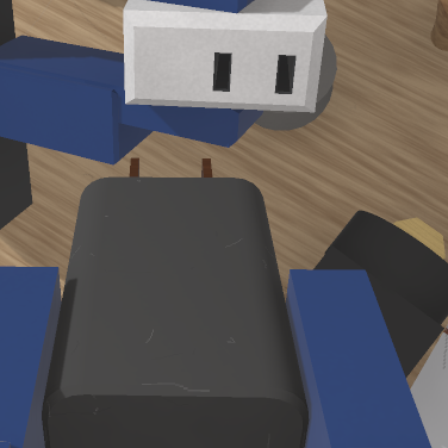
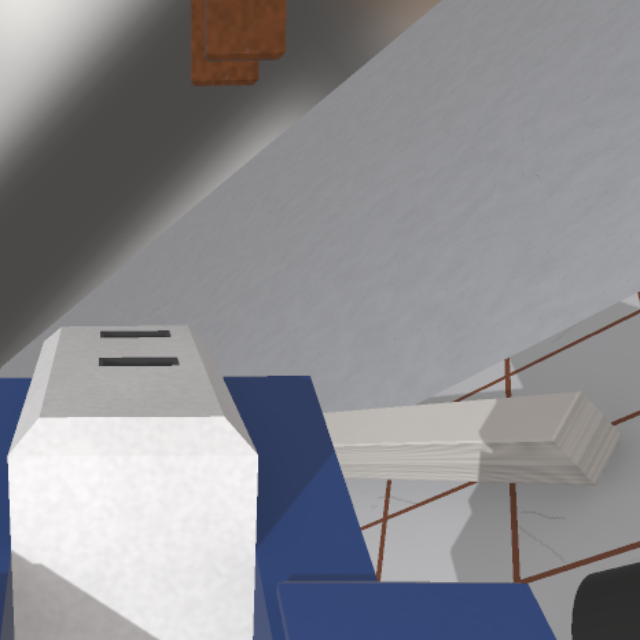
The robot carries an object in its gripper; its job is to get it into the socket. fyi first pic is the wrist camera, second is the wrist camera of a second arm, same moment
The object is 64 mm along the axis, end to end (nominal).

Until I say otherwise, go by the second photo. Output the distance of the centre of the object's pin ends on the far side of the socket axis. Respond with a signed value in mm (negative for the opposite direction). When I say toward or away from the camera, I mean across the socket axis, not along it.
-13.4

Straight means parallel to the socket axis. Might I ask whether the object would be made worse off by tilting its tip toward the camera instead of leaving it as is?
Yes

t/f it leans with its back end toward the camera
false

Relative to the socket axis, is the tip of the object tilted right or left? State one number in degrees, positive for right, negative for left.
1

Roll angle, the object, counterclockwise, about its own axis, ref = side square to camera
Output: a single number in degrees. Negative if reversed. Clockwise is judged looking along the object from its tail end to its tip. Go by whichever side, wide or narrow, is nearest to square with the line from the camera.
8

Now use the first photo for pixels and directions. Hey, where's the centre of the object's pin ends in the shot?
(170, 172)

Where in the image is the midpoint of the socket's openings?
(253, 73)

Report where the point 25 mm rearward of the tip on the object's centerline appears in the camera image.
(171, 252)

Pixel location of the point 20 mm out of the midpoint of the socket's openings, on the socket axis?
(252, 115)

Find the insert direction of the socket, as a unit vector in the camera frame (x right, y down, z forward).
[0.14, -0.55, 0.83]

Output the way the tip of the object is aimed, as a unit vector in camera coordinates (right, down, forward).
[0.04, -0.55, 0.84]

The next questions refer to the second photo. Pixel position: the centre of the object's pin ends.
(233, 73)

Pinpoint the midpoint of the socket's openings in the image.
(136, 347)

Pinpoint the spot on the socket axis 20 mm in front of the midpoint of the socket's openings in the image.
(136, 164)

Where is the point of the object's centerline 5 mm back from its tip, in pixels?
(233, 15)

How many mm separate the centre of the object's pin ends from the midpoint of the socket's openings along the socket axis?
28.2 mm

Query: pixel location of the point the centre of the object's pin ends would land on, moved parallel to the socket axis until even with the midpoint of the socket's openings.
(227, 381)

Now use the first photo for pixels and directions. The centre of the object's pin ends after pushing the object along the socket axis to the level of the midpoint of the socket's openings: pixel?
(183, 107)

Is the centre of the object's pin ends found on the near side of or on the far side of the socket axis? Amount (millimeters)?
9.0 mm to the far side

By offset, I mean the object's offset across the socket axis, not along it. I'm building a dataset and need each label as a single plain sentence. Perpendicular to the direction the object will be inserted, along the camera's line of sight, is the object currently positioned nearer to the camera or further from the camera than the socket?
It is positioned further from the camera.
